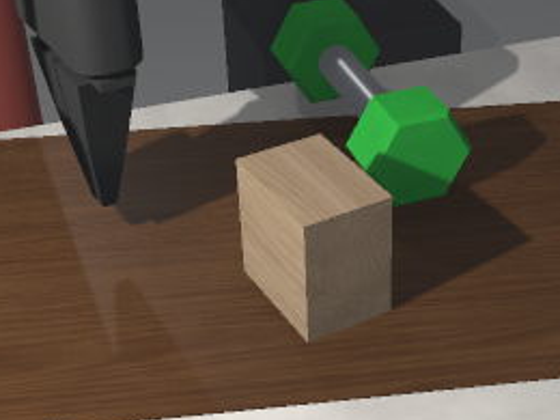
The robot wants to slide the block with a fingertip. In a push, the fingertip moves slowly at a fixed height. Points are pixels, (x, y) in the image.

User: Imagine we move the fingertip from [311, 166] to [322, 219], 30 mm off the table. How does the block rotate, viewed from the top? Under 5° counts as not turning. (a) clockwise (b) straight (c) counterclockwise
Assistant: a
